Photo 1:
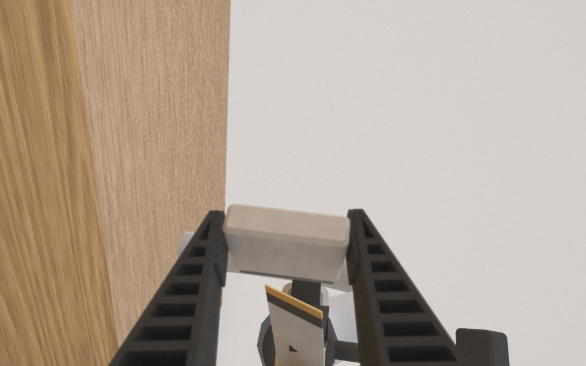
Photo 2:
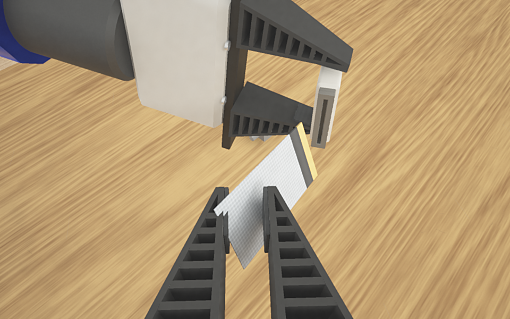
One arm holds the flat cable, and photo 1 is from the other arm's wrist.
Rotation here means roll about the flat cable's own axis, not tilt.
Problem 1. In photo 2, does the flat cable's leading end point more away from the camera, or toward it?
Away
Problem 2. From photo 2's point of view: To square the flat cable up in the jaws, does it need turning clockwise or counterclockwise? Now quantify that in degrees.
24 deg clockwise
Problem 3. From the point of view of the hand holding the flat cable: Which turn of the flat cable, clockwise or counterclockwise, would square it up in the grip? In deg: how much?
24 deg clockwise
